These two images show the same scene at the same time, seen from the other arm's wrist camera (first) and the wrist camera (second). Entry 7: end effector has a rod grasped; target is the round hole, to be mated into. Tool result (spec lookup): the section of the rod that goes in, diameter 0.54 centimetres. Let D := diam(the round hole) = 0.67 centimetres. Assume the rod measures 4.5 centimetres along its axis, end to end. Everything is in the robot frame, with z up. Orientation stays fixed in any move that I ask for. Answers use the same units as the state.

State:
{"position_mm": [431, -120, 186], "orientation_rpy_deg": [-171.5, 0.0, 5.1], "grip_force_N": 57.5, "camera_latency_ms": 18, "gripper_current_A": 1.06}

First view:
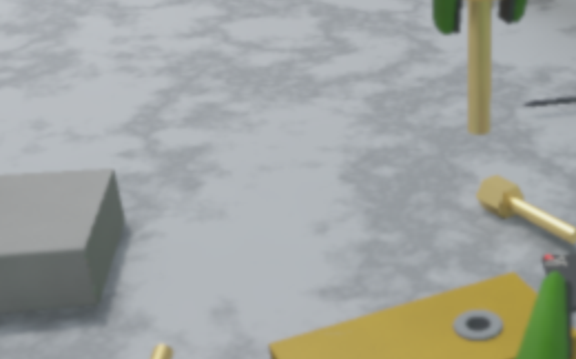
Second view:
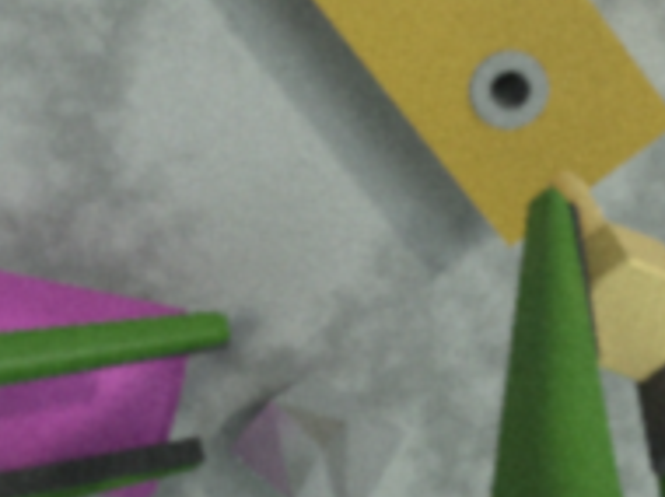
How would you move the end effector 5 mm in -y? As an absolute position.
[431, -125, 186]
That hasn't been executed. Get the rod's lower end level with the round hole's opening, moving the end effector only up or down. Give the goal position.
[431, -120, 131]
